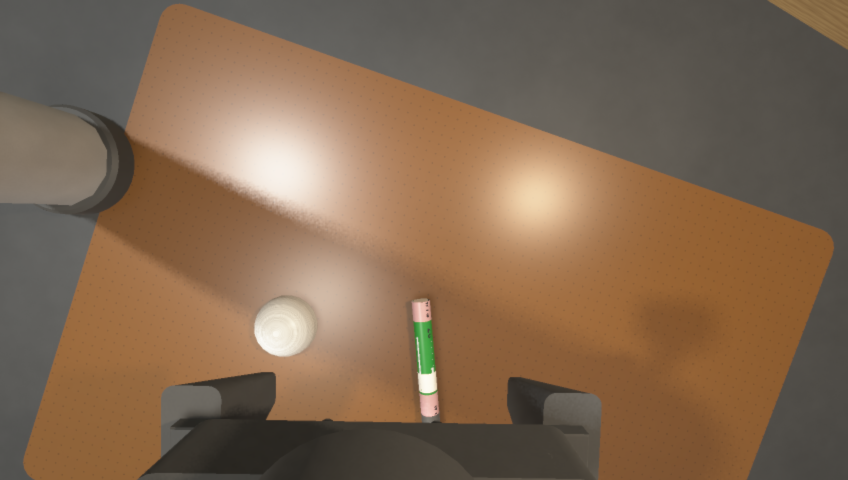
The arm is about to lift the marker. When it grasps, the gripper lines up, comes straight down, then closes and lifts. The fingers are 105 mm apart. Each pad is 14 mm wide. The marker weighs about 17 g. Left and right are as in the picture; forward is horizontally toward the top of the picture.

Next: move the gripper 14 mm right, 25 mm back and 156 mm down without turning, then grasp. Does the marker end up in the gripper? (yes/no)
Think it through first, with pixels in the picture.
Open fingertips: (360, 336) and (479, 339)
Their height above the table: 7 mm
Way in: clear.
The fingers overlap it by 9 mm from their tips.
Width at the pads: 17 mm
Once gripped, the pads press on it head-on.
Weight: about 17 g
Center of mass: (427, 379), 37 mm horizontally from the middle of where it's gripped
The pads can hold that.
Answer: yes
